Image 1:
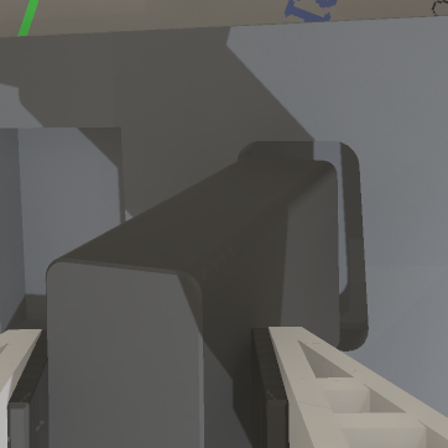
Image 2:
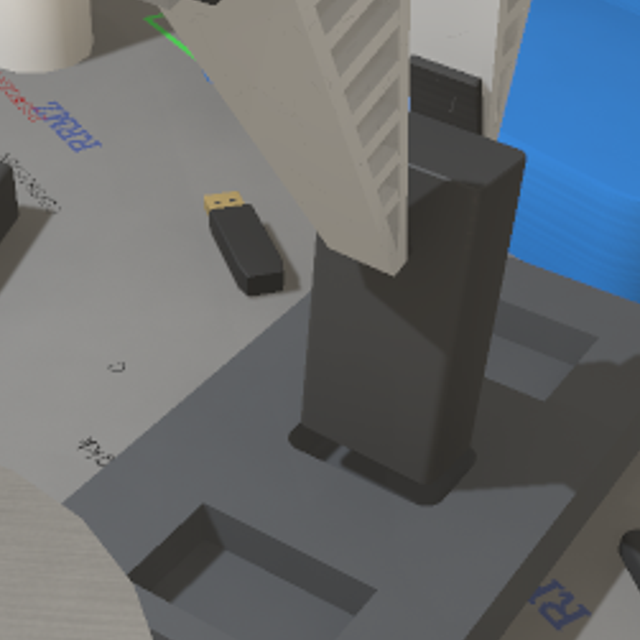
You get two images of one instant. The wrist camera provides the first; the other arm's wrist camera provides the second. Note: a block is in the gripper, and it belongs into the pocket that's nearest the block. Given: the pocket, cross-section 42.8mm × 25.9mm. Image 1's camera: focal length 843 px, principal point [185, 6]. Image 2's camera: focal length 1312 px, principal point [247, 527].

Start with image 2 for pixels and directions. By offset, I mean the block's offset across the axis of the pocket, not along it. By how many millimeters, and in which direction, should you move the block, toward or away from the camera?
2.6 mm toward the camera
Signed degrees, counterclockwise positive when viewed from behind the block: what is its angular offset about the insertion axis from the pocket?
-2
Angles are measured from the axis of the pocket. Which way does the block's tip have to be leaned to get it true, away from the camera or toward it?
Away
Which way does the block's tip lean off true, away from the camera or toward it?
Toward
